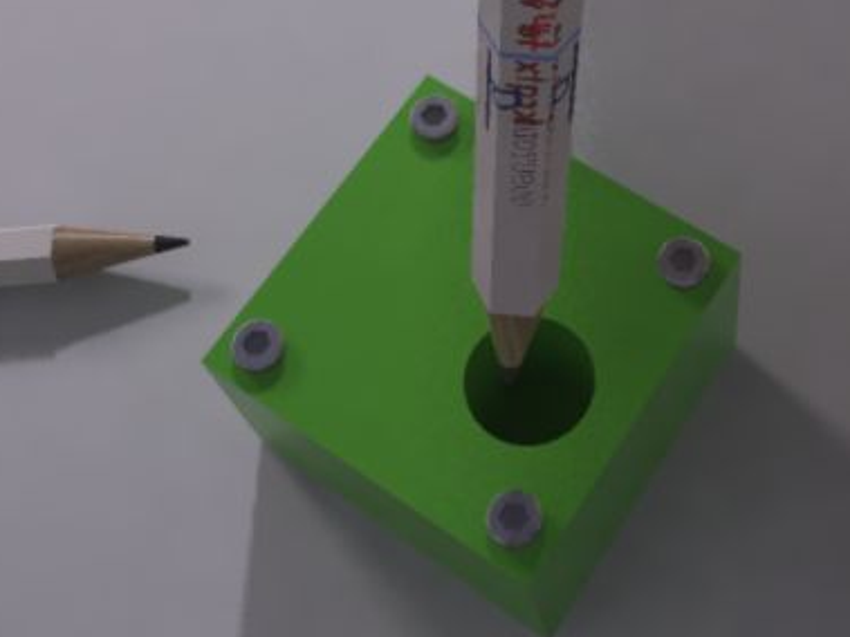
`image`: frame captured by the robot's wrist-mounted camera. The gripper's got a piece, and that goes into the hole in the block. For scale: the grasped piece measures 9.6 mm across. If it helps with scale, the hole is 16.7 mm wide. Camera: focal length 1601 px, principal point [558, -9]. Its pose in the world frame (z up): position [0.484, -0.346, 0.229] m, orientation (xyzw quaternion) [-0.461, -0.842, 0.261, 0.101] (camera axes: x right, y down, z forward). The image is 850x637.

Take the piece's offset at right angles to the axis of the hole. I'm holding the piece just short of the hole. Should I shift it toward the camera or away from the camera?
I should shift it away from the camera.
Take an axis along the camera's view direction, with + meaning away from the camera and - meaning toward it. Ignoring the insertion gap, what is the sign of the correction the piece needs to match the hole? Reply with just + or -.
+
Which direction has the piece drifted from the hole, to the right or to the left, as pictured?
It has drifted to the left.
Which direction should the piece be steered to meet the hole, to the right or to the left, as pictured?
It should be steered to the right.
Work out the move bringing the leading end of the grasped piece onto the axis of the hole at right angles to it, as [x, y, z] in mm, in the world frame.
[-3.3, -0.4, 0.0]
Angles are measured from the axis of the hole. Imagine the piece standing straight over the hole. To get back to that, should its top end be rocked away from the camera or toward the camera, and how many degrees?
Toward the camera, 11 degrees.
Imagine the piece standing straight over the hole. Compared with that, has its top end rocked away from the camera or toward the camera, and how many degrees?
Away from the camera, 11 degrees.
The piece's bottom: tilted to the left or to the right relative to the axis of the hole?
left
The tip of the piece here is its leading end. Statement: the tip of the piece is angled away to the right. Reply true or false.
false
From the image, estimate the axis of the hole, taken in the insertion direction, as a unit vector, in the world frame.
[0.00, 0.00, -1.00]
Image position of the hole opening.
[529, 380]
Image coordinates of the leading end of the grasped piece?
[509, 379]
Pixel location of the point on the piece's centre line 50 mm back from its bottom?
[525, 104]
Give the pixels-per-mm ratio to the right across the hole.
8.0
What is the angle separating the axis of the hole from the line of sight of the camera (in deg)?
19°
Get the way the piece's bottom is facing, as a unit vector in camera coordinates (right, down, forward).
[-0.05, 0.71, 0.70]
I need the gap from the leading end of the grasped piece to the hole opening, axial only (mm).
9 mm
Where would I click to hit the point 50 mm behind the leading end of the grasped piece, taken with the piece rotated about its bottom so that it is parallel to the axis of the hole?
[457, 204]
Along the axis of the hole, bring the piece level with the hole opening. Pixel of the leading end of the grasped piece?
[516, 403]
